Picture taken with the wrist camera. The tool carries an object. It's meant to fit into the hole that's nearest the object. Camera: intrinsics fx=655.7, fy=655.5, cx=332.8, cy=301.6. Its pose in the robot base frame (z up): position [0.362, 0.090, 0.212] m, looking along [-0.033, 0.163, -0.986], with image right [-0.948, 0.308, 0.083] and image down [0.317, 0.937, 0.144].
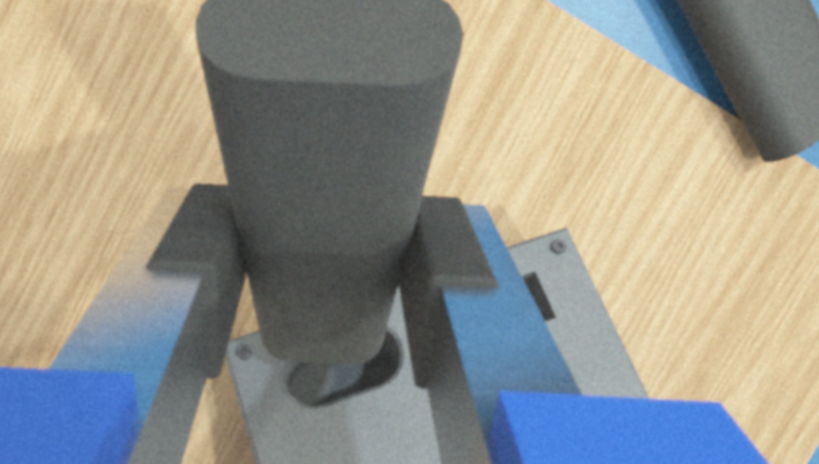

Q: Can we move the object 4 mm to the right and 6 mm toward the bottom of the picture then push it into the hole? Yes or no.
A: No. Swing the object's rear end 5° to the left and 7° toward the bottom of the picture, pivoting on its leading end. Roll it 20° anticlockwise, as seen from its rear end. Then make that move, and slide it straight in.

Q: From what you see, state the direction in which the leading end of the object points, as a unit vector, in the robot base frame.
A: [0.12, 0.52, -0.85]

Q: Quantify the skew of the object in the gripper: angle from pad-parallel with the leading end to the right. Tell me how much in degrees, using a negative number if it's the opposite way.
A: 1

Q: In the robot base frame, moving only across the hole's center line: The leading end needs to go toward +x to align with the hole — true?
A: no

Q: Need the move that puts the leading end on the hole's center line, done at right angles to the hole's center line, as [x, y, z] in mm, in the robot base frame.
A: [-2.4, 6.0, 3.1]

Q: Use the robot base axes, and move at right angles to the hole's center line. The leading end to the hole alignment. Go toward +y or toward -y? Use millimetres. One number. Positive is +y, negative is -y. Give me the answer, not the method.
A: 6
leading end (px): (322, 332)
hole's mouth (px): (341, 363)
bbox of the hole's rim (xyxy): [282, 323, 399, 404]
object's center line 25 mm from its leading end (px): (323, 293)
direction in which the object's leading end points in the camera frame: [-0.02, 0.40, 0.91]
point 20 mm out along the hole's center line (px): (336, 346)

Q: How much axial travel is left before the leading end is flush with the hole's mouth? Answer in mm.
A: Unclear from nearly end-on: about 0 to 15 mm. A side view would help.
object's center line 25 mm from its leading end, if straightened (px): (312, 304)
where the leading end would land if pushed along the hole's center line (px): (325, 343)
